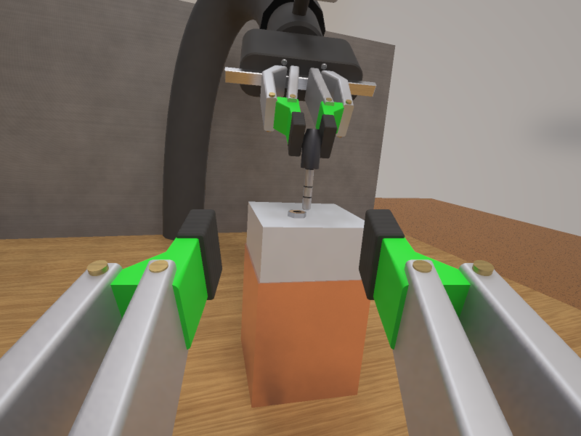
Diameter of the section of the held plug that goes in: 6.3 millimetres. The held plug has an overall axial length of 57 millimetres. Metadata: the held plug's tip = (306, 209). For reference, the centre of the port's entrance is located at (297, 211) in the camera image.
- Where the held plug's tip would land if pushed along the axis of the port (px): (305, 213)
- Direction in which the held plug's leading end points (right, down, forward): [-0.07, 0.97, 0.23]
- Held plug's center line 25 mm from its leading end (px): (309, 175)
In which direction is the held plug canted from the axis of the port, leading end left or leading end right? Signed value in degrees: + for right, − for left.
0
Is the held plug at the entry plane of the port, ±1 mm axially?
No
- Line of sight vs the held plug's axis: 78°
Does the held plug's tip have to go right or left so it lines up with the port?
Left
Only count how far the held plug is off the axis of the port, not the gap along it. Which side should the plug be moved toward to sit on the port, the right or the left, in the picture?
left
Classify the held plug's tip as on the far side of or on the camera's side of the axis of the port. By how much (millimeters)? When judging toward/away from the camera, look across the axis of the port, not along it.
Unclear from this view: probably between 14.0 mm to the camera's side and 1.0 mm to the far side. A closer look or another angle would help.
